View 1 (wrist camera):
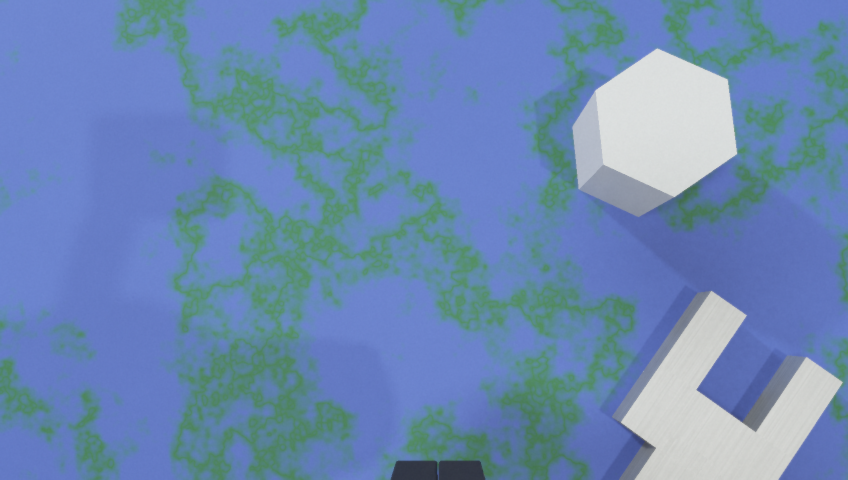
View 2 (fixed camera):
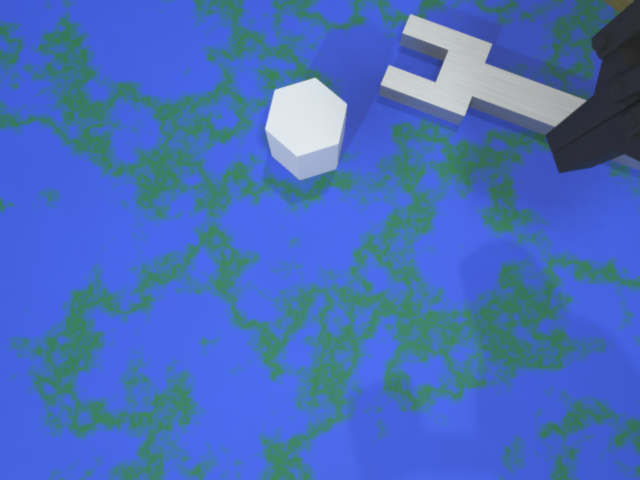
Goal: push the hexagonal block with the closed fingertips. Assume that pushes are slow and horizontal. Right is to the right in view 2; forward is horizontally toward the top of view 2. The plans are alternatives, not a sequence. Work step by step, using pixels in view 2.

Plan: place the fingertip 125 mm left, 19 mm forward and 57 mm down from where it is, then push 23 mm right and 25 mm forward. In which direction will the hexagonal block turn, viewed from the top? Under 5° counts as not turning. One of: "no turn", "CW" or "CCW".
Center of mass: [307, 131]
Path: [234, 157] to [285, 104]
Looking along the push, its line passes 12 mm left of the center of mass.
Pushing on the left turns it clockwise.
Answer: CW

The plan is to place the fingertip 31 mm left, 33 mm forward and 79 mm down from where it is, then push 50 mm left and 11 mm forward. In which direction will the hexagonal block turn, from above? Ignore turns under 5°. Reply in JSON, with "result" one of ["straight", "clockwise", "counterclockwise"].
Center of mass: [307, 131]
Path: [431, 145] to [328, 125]
Looking along the push, its line passes 9 mm right of the center of mass.
Pushing on the right turns it counterclockwise.
Answer: {"result": "counterclockwise"}

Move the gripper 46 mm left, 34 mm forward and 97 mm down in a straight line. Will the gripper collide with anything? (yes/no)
Path of the gripper's tip: [569, 151] to [396, 155]
Height above the table: 88 mm to -10 mm
After 100 mm, a finger hits the table at [423, 154].
Answer: yes

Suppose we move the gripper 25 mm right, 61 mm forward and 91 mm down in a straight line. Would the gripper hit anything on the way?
Path of the gripper's tip: [569, 151] to [533, 103]
Height above the table: 88 mm to -3 mm
After 93 mm, a finger hits the wrench at [550, 108].
Answer: Yes

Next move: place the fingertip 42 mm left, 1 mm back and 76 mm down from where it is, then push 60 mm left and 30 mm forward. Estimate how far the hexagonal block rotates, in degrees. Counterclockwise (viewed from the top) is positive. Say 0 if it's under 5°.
Center of mass: [307, 131]
Path: [412, 209] to [286, 149]
Looking along the push, its line passes 11 mm left of the center of mass.
Pushing on the left turns it clockwise.
Answer: -36
